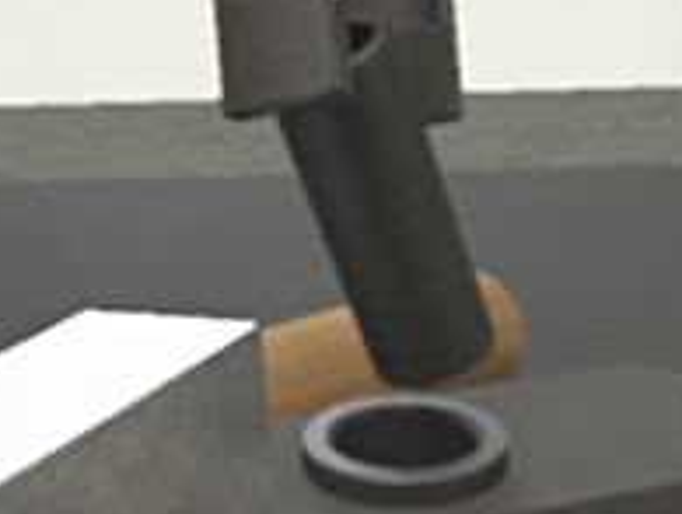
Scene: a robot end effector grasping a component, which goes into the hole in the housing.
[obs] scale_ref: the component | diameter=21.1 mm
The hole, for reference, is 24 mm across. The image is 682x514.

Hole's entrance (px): x=405, y=435
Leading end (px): x=434, y=350
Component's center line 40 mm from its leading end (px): x=355, y=135
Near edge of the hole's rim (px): x=404, y=466
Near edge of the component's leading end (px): x=438, y=384
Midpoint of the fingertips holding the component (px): x=347, y=120
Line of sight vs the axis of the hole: 66 degrees
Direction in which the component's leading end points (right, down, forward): [0.30, 0.77, 0.57]
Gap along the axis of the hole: 11.9 mm
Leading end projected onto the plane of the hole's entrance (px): x=434, y=417
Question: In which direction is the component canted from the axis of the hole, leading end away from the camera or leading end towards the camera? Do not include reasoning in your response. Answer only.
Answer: Away
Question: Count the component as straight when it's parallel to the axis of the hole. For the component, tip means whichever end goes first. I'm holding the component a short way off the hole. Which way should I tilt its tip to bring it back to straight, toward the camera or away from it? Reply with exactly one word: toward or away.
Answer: toward
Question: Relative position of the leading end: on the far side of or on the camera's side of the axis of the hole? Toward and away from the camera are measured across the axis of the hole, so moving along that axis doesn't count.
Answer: Far side
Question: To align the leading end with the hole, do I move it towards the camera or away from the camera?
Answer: Towards
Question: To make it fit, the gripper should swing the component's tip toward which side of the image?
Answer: Left
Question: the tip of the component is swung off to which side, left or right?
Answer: right
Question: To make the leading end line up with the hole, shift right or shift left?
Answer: Left
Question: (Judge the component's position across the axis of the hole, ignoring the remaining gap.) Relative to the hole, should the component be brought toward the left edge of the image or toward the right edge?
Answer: It should be brought toward the left edge.
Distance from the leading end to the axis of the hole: 8.7 mm
